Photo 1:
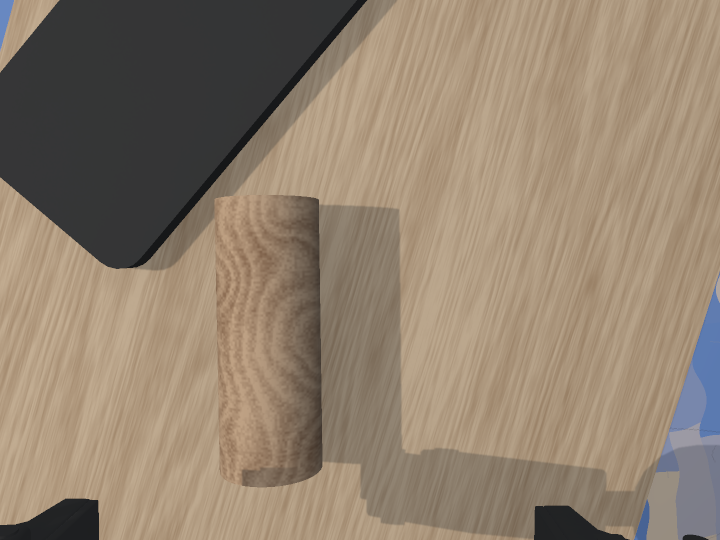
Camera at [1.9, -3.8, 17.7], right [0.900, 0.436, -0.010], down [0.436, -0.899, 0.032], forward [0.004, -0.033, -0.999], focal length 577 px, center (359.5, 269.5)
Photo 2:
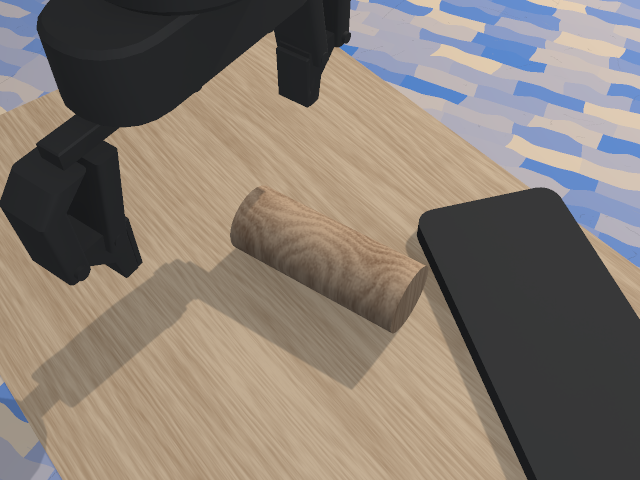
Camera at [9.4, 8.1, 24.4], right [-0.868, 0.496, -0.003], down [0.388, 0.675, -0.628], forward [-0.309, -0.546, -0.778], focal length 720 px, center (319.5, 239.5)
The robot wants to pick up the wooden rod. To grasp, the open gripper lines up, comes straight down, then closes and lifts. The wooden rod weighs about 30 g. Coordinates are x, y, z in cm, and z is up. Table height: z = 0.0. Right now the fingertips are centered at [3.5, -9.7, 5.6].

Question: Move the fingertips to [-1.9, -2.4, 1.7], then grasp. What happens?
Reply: The fingers miss it, and close on air.

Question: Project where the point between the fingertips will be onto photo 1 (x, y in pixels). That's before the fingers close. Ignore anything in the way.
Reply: [263, 146]

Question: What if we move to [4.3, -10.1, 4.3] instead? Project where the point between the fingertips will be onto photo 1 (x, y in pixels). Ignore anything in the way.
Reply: [341, 538]
